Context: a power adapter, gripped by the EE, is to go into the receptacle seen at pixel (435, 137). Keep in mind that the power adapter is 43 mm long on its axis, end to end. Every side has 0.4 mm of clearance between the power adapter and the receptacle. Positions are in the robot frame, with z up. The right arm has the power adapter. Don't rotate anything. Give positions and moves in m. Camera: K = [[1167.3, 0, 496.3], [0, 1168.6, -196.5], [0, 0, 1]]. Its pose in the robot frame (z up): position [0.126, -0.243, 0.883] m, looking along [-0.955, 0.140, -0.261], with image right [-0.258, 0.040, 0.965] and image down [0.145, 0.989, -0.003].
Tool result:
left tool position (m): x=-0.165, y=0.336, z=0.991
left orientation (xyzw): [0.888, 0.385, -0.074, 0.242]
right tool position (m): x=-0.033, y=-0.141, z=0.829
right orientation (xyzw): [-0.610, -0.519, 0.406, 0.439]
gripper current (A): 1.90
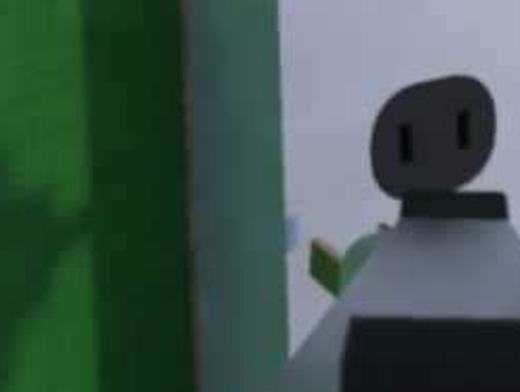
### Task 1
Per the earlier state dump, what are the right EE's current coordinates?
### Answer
x=-0.033, y=-0.141, z=0.829
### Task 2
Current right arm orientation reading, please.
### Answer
[-0.610, -0.519, 0.406, 0.439]
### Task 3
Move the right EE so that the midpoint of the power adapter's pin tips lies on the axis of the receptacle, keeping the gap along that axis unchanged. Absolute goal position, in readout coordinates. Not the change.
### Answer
x=-0.052, y=-0.151, z=0.845
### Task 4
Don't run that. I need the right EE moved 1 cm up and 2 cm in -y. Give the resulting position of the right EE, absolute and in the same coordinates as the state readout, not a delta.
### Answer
x=-0.033, y=-0.161, z=0.839
